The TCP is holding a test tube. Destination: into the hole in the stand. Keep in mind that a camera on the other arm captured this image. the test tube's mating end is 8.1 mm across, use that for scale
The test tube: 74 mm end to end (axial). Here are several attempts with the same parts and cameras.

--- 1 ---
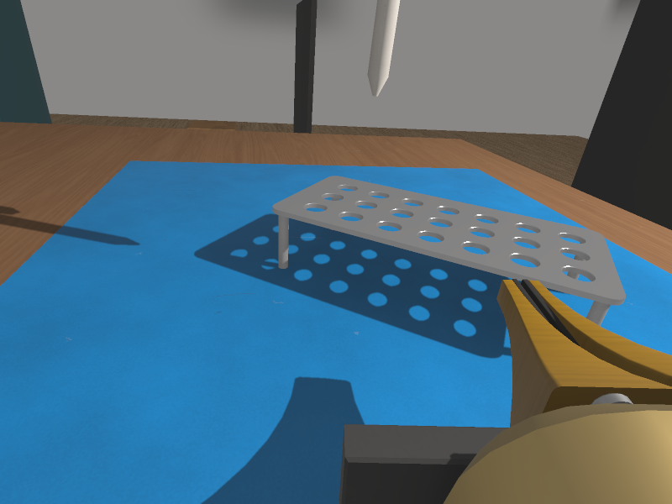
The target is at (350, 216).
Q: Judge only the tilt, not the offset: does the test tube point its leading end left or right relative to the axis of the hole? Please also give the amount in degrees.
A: left, 1.8 degrees

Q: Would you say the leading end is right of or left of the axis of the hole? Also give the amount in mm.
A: right, 4.8 mm

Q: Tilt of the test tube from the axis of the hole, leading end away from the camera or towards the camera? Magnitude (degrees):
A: towards, 2.3 degrees

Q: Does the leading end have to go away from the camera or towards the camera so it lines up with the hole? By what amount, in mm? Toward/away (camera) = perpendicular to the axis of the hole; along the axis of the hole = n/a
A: away, 3.3 mm

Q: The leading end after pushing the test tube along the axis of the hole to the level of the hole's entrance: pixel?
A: (360, 219)

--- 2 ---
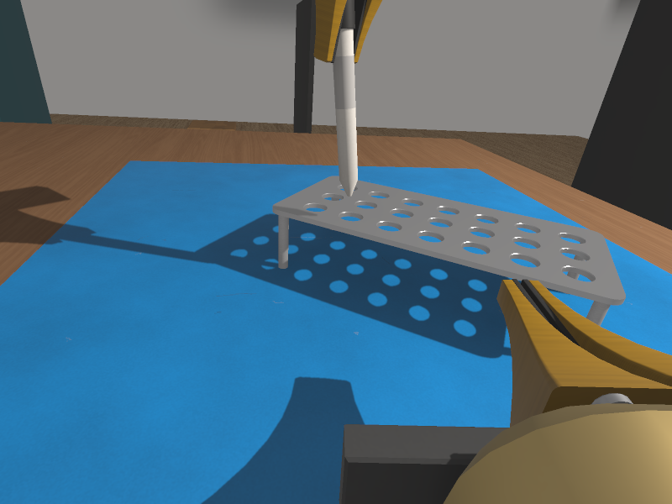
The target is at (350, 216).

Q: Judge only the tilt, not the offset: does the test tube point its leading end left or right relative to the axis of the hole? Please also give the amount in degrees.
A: right, 7.7 degrees

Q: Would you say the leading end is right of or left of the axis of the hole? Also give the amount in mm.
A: left, 1.6 mm

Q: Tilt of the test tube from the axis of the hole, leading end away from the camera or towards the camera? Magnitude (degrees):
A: 0.0 degrees

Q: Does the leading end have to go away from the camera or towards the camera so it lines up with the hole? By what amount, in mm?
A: away, 4.5 mm

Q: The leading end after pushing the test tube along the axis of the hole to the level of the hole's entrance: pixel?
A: (347, 219)

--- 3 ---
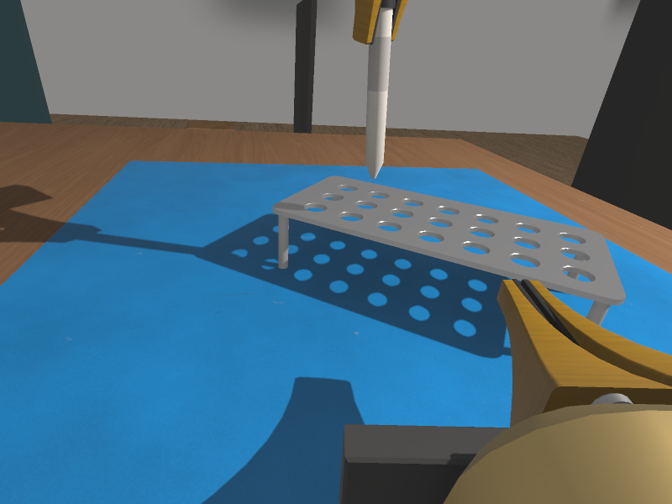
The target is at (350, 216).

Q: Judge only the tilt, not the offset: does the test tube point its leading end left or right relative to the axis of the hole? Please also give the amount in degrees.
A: right, 4.2 degrees

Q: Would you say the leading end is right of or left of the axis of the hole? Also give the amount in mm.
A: right, 8.2 mm

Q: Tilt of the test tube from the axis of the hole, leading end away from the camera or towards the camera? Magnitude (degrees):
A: away, 5.4 degrees

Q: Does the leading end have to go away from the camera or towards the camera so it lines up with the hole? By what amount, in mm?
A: towards, 1.2 mm

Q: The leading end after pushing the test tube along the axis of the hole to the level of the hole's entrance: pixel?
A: (368, 217)

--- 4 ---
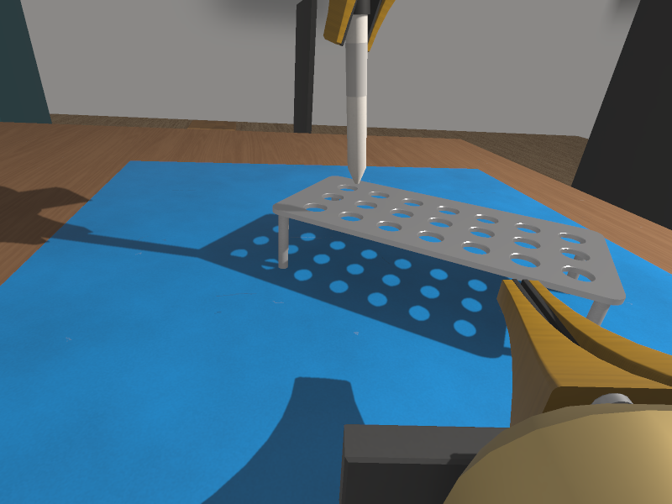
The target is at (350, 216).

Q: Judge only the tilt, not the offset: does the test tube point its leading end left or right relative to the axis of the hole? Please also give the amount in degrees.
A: right, 5.9 degrees

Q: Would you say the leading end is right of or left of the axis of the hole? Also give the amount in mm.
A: right, 1.2 mm

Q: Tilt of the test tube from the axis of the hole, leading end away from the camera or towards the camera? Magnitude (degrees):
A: away, 4.3 degrees

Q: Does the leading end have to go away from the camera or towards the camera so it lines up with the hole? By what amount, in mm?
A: away, 0.7 mm

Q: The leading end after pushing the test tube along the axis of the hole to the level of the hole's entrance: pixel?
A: (353, 217)

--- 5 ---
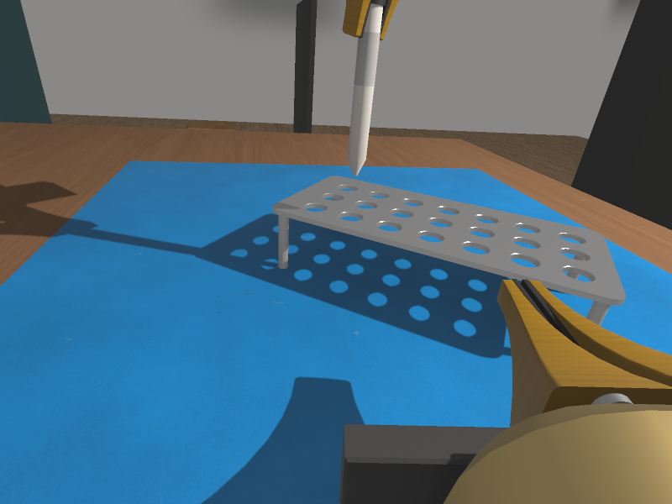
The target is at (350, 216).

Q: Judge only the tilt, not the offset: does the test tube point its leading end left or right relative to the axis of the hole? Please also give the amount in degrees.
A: 0.0 degrees

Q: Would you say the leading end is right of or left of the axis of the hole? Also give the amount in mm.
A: 0.0 mm

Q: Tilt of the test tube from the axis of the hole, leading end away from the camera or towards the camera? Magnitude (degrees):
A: 0.0 degrees

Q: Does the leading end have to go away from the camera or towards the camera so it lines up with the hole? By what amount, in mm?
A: 0.0 mm

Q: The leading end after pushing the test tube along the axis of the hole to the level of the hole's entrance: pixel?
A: (350, 216)

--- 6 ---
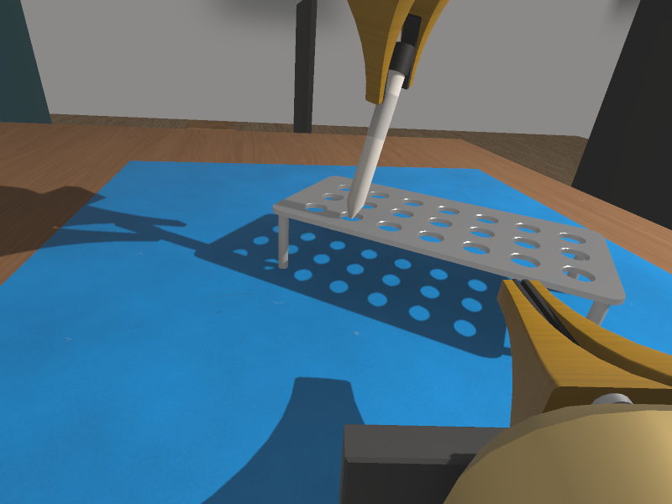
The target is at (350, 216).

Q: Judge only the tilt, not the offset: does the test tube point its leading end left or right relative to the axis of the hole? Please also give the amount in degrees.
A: left, 11.5 degrees

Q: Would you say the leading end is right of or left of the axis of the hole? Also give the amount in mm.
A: left, 0.1 mm

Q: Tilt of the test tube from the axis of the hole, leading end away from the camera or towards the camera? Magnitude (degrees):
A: towards, 13.2 degrees

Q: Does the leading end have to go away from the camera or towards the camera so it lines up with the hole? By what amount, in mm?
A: away, 3.5 mm

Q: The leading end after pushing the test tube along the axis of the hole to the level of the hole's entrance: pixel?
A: (350, 219)

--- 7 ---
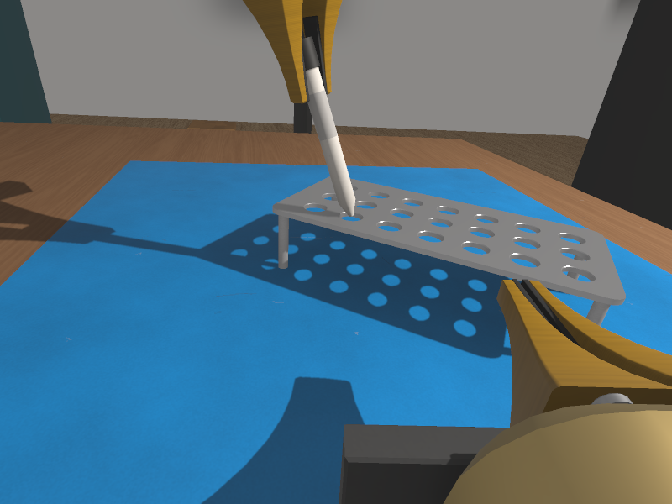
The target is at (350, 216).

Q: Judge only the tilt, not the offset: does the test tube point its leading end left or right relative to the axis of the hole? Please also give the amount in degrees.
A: right, 20.9 degrees

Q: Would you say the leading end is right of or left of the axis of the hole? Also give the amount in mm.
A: right, 0.2 mm

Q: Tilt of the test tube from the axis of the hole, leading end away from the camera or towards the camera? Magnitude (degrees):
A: towards, 1.1 degrees

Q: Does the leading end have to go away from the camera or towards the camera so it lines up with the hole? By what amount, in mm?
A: away, 0.6 mm

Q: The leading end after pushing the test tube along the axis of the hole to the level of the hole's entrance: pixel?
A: (351, 216)

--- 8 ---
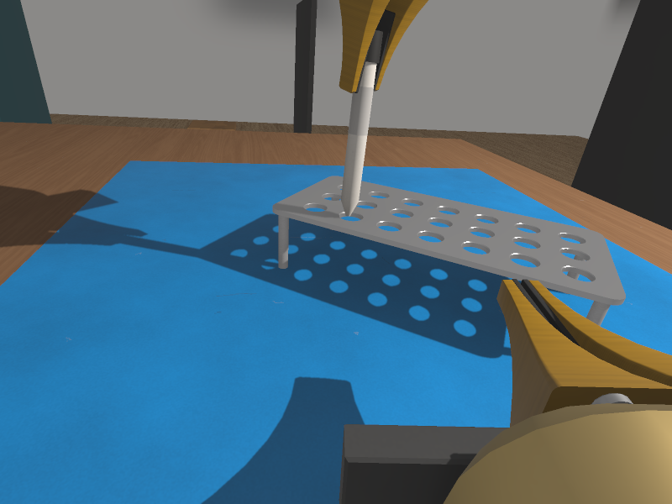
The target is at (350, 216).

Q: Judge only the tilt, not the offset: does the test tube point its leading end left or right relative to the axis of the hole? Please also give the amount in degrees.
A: left, 1.3 degrees

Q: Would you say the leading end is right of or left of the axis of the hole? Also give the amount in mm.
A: left, 1.4 mm

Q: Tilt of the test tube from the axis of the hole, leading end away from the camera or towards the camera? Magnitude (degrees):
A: towards, 1.7 degrees

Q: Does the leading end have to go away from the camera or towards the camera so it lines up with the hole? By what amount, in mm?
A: away, 2.1 mm

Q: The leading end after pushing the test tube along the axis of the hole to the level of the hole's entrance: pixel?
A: (347, 217)
